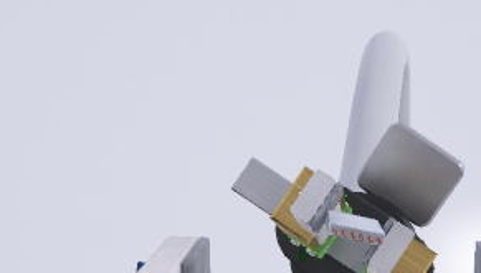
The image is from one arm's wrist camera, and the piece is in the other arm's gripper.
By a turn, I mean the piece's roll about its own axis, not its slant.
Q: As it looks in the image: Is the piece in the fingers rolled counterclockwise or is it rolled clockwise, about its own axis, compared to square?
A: Counterclockwise
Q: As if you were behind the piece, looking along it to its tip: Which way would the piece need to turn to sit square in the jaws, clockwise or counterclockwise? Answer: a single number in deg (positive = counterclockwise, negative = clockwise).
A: 20.2
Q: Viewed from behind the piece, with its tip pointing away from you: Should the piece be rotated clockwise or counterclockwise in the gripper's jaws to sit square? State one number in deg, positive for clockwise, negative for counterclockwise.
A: -20.2
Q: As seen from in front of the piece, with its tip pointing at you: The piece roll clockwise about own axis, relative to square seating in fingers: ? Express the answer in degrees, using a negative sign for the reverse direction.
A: -20.2
